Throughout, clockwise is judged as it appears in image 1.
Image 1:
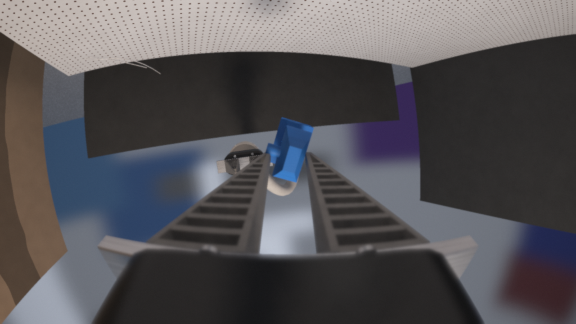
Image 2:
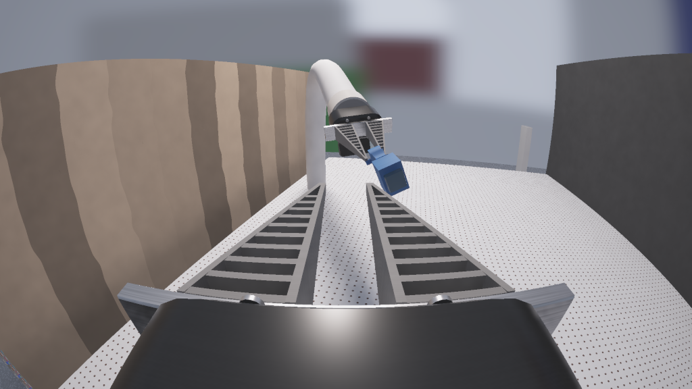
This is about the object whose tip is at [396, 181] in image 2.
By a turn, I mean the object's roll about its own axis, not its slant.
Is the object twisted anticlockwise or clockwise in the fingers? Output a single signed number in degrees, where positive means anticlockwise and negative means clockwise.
-16

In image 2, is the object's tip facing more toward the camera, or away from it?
toward
